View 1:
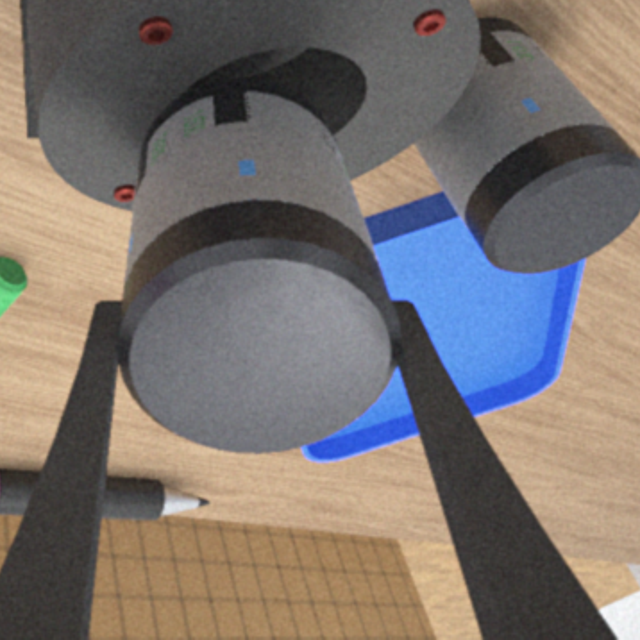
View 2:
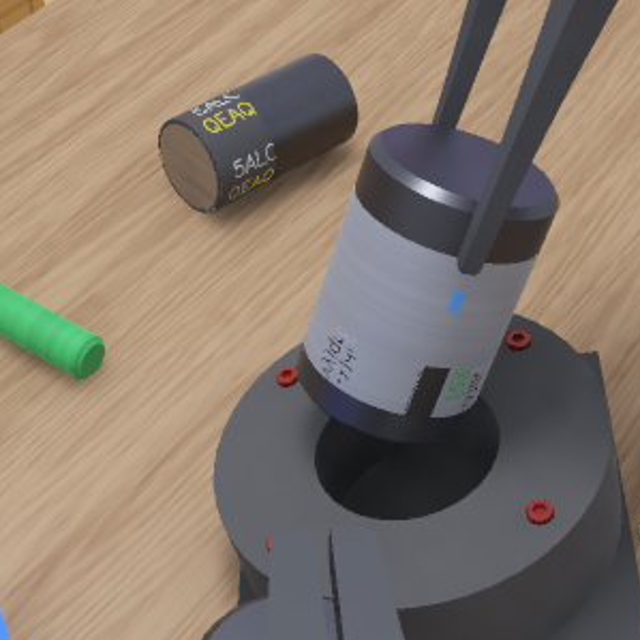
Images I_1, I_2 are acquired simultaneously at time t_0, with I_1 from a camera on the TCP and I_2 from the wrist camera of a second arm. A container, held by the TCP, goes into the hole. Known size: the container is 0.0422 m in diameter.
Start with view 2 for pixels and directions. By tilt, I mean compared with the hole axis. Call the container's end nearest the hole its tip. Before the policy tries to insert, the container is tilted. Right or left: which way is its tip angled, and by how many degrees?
Left, 31.7 degrees
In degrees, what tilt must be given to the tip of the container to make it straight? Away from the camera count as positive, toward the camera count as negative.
+9.1°
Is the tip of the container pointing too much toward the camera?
Yes
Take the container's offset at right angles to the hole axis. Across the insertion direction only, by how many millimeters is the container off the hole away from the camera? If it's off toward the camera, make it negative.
+8.4 mm
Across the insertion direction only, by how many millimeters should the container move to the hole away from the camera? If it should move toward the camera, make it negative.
-8.4 mm
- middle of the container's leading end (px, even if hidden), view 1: [237, 166]
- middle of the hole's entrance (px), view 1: [266, 113]
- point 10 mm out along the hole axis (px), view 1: [276, 152]
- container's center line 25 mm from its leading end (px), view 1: [244, 231]
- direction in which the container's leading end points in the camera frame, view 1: [0.01, -0.53, 0.85]
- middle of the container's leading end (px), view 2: [379, 394]
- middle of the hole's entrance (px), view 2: [405, 445]
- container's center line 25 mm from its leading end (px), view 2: [413, 305]
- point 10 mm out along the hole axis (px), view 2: [397, 417]
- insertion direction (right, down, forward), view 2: [0.29, 0.68, 0.67]
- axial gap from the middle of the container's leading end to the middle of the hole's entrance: 10.5 mm
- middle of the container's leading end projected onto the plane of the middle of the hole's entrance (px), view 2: [388, 423]
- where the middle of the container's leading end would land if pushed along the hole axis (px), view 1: [228, 126]
